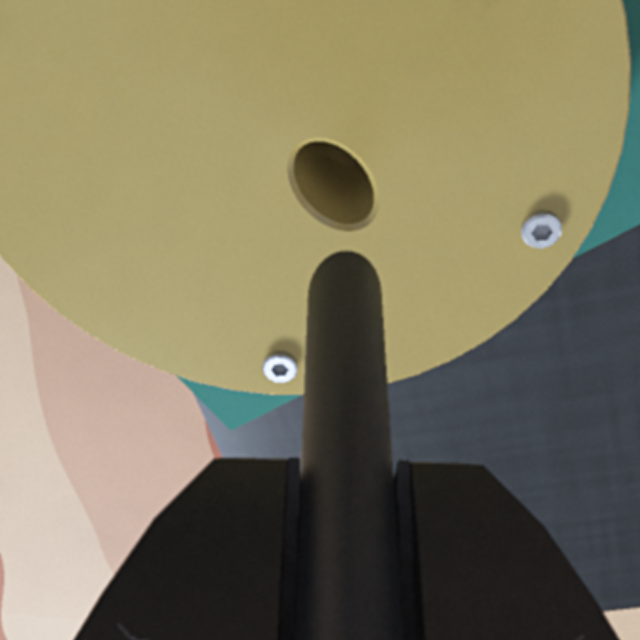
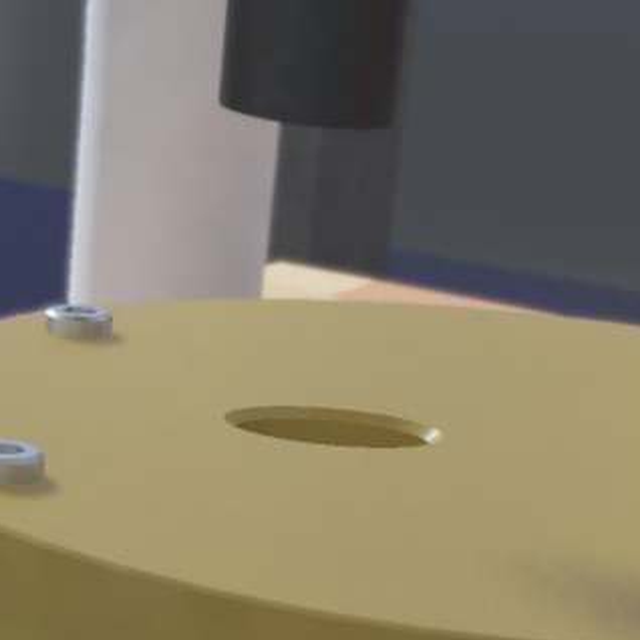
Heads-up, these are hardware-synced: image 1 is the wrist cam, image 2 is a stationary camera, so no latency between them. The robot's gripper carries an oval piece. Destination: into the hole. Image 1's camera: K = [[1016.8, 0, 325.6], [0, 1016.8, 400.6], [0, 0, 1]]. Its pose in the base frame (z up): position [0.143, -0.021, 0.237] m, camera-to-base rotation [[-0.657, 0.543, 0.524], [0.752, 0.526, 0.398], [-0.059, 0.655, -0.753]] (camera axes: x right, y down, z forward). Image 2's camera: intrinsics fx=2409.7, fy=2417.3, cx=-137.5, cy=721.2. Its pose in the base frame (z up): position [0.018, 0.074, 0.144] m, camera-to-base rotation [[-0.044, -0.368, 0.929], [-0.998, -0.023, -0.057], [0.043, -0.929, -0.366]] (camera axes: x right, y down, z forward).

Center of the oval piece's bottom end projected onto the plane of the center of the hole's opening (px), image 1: (351, 208)

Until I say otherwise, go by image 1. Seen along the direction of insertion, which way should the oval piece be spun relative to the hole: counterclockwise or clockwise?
It should be spun counterclockwise.

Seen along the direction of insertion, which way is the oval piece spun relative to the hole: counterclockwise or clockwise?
It's spun clockwise.
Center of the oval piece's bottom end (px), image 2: (306, 111)
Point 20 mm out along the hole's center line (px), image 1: (326, 256)
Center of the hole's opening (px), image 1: (333, 186)
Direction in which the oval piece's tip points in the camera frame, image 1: [0.01, -0.63, 0.77]
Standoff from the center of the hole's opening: 24.6 mm

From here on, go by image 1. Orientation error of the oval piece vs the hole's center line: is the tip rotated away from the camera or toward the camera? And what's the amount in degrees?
Away, 2°

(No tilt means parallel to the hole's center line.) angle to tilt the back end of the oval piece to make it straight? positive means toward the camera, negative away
-2°
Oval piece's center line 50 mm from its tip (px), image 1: (347, 572)

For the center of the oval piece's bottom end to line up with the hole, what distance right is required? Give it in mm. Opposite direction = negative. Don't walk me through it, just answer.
-3.1

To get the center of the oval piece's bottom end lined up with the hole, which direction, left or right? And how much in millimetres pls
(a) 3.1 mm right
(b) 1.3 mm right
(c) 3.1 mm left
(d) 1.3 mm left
c
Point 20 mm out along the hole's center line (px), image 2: (361, 176)
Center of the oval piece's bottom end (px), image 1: (344, 298)

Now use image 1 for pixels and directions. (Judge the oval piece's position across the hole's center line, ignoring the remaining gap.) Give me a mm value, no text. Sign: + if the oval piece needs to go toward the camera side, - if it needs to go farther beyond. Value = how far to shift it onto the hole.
3.6
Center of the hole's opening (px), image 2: (332, 426)

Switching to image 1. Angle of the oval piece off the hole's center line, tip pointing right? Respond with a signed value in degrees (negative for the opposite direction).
-3

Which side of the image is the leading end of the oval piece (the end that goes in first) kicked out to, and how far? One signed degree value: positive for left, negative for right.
3°
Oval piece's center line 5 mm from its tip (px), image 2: (313, 45)
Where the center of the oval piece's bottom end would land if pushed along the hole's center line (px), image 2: (273, 421)
